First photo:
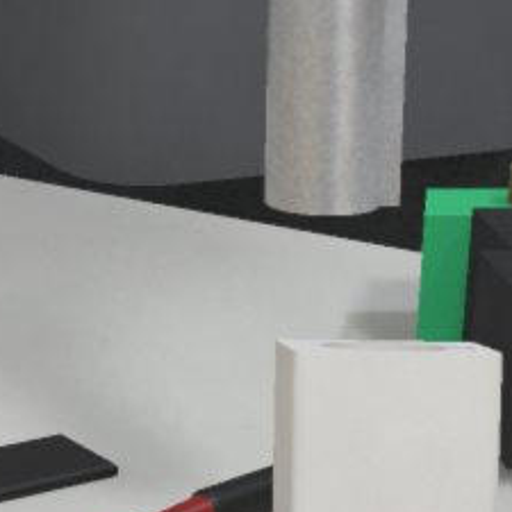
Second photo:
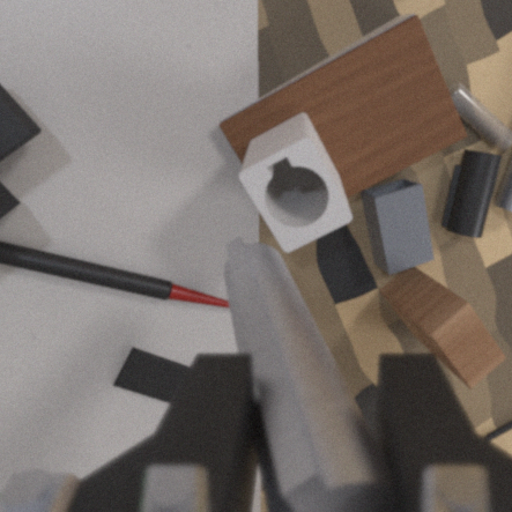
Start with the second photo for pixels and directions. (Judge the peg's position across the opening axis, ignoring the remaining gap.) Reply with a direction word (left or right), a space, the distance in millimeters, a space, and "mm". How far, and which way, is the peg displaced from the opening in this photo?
left 11.0 mm
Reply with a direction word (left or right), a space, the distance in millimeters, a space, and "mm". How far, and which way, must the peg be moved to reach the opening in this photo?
right 11.0 mm
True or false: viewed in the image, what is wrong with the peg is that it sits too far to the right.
False
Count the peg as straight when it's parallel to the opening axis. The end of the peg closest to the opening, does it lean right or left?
It leans left.
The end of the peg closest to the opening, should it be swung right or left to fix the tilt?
It should be swung right.
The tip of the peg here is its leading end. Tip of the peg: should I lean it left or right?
Right.
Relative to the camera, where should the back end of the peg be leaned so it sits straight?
Away from the camera
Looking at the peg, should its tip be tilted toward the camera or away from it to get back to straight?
toward
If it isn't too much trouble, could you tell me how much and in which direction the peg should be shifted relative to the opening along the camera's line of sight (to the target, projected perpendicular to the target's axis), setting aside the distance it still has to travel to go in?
16.0 mm toward the camera
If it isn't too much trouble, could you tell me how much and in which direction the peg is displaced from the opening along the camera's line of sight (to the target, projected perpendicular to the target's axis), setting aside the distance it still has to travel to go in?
16.0 mm away from the camera
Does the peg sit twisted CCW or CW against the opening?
It sits twisted 2° CCW.
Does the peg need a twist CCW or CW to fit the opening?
It needs a 2° twist CW.
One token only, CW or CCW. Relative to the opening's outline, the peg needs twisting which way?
CW
